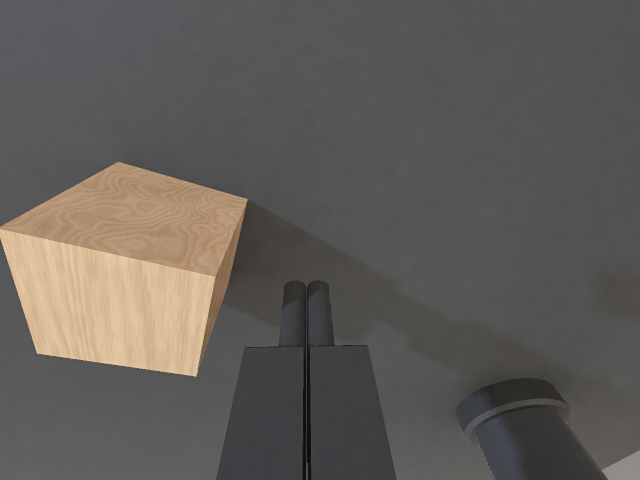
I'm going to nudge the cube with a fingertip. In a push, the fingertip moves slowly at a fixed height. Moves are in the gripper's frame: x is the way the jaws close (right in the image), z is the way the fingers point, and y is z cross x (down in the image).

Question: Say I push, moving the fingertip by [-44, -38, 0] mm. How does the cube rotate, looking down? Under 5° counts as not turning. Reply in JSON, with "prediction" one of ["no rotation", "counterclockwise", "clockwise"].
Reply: {"prediction": "counterclockwise"}

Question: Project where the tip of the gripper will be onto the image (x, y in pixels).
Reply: [200, 229]
